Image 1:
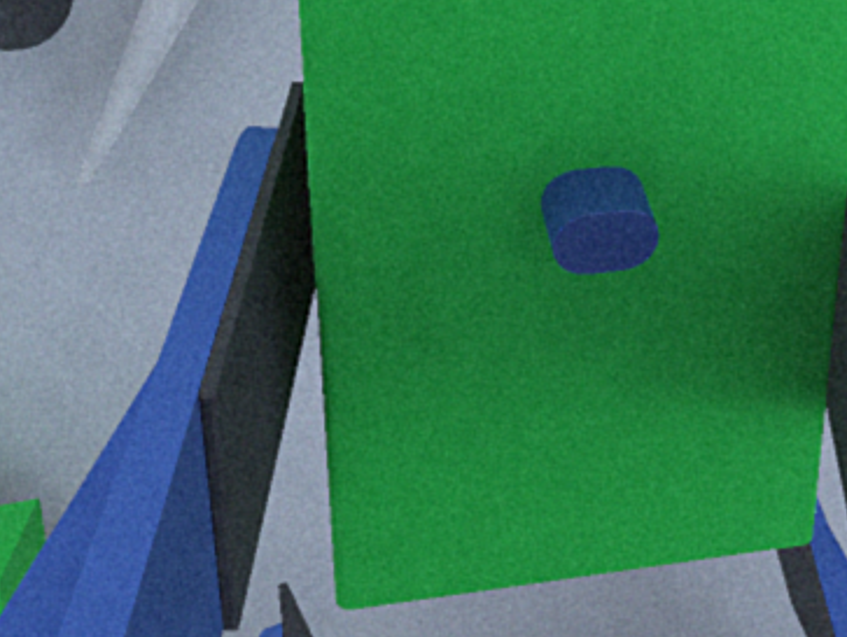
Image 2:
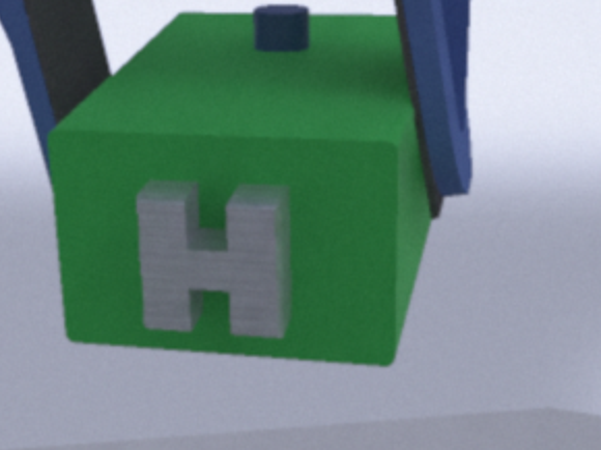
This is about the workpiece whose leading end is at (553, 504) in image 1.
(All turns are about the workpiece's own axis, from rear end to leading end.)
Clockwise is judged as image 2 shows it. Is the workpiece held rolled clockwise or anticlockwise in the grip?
Clockwise
